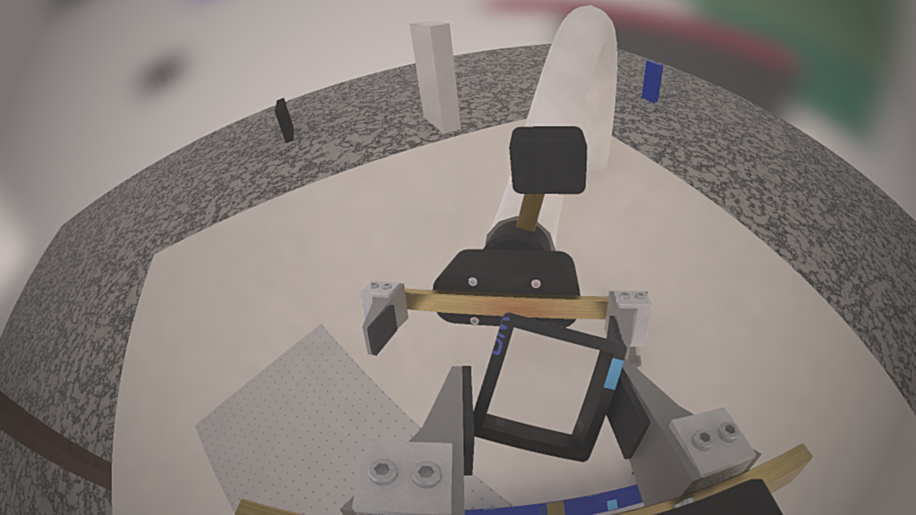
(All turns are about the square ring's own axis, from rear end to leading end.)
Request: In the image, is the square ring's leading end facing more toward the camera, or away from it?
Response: away
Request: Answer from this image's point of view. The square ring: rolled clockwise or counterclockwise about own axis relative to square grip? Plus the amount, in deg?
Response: clockwise, 17 degrees
